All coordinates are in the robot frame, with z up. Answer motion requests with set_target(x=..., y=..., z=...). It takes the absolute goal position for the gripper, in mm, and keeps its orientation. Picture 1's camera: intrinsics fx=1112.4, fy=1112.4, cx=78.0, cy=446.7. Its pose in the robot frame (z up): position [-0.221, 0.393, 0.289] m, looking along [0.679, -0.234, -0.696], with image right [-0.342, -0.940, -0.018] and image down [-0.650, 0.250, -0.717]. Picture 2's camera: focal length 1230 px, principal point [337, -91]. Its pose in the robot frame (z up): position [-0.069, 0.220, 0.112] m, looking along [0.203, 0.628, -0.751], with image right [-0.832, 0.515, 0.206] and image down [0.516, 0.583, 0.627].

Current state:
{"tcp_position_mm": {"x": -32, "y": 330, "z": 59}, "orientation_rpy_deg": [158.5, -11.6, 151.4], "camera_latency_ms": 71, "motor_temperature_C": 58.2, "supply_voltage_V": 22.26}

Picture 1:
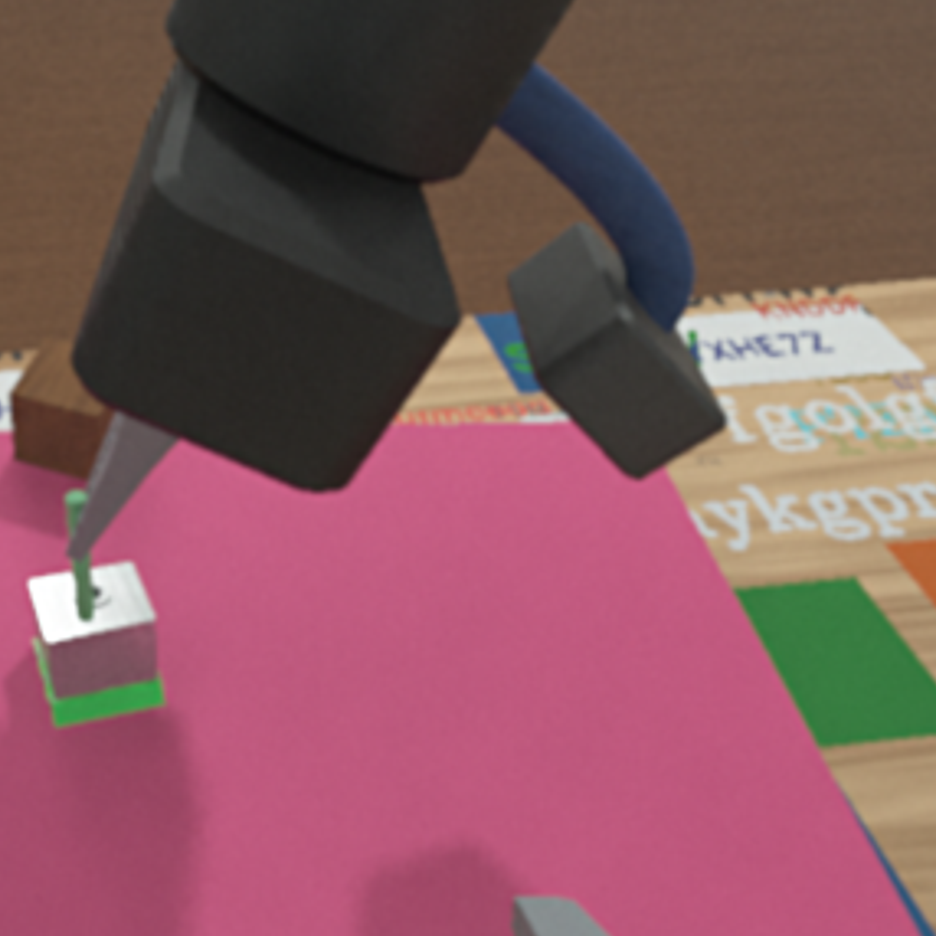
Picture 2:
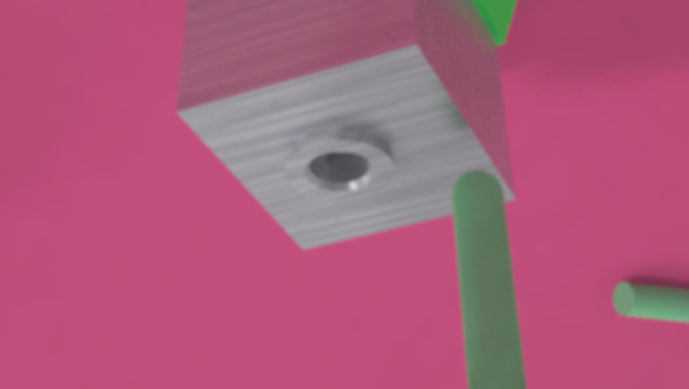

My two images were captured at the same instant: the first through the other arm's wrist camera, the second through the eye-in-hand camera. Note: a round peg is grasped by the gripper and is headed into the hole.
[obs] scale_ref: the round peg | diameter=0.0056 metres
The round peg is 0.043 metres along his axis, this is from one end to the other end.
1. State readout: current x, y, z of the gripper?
{"x": -32, "y": 330, "z": 59}
